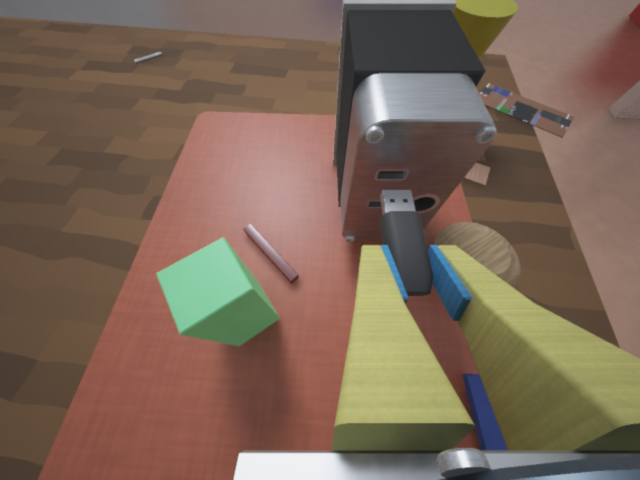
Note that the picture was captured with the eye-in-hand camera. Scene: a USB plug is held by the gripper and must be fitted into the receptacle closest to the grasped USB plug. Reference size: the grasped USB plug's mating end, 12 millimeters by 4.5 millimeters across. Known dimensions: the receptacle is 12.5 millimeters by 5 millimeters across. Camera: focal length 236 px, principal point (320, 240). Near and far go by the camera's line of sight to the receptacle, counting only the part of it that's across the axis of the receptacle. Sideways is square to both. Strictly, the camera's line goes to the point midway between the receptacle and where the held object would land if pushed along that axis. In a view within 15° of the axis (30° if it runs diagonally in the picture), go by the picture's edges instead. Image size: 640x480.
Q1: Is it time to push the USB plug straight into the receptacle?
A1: Yes. It's lined up and straight, so guide it straight in.

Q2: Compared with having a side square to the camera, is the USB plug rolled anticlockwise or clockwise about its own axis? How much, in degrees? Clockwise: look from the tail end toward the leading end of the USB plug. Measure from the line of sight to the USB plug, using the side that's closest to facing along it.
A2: Clockwise, 22°
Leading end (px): (395, 192)
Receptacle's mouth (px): (391, 175)
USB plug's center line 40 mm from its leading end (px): (411, 284)
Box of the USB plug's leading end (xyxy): [379, 189, 411, 196]
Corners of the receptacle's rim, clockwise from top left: (378, 171), (407, 171), (403, 178), (376, 178)
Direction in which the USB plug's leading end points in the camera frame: [0.00, -0.89, 0.46]
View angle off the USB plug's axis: 54°
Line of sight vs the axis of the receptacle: 49°
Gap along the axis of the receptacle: 0.0100 m
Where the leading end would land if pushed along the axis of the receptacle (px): (391, 175)
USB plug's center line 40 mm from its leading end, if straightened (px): (412, 284)
